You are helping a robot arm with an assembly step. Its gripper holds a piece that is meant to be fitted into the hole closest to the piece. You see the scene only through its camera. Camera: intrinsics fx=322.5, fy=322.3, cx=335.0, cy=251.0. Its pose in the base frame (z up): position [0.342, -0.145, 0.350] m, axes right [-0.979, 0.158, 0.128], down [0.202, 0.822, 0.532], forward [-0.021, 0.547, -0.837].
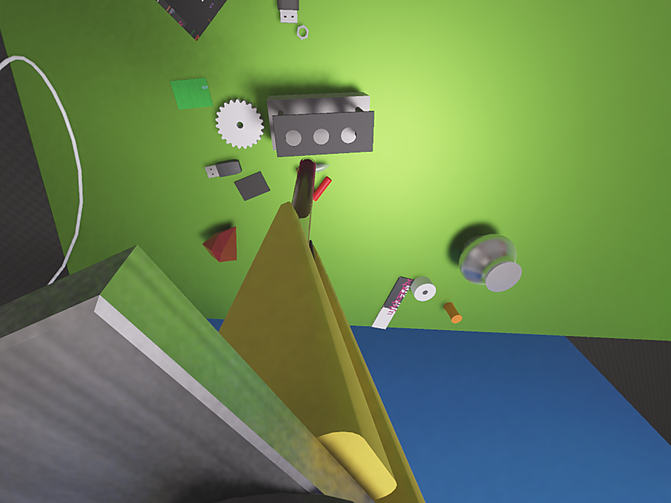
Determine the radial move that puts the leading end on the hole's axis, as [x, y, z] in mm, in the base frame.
[7.8, 1.5, 0.0]
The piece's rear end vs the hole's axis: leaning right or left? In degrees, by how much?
left, 7 degrees
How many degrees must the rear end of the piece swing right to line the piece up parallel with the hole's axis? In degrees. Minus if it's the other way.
7
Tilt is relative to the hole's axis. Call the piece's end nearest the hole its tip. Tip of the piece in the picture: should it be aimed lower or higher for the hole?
lower
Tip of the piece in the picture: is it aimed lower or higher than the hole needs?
higher
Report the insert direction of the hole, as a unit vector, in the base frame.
[0.00, 0.00, -1.00]
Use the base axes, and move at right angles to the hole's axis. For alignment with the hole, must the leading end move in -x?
no
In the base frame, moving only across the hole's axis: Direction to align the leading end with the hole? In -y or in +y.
+y
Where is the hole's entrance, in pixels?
(293, 138)
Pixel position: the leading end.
(307, 164)
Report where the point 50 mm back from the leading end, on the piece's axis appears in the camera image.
(301, 205)
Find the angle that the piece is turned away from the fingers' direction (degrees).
8 degrees
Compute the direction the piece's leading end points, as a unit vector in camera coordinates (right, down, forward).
[-0.01, -0.61, 0.79]
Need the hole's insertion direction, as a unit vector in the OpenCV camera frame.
[-0.13, -0.53, 0.84]
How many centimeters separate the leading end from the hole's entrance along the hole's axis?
Can't tell exactly from nearly end-on: about 7.5 to 10.4 cm. A look from the side would settle it.
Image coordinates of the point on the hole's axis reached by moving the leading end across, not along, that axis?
(295, 169)
